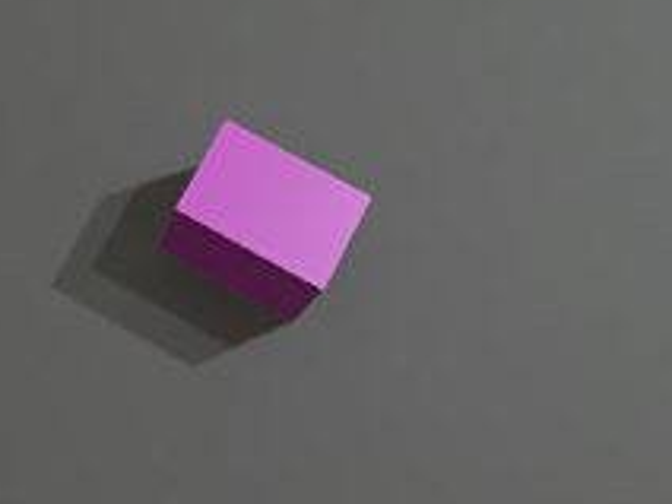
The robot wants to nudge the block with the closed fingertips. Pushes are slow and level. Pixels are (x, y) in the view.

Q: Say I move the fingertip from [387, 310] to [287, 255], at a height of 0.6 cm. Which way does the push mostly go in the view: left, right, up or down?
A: left

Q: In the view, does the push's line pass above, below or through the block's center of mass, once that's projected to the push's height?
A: Through it

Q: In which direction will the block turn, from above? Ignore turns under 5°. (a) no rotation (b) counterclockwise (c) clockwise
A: a
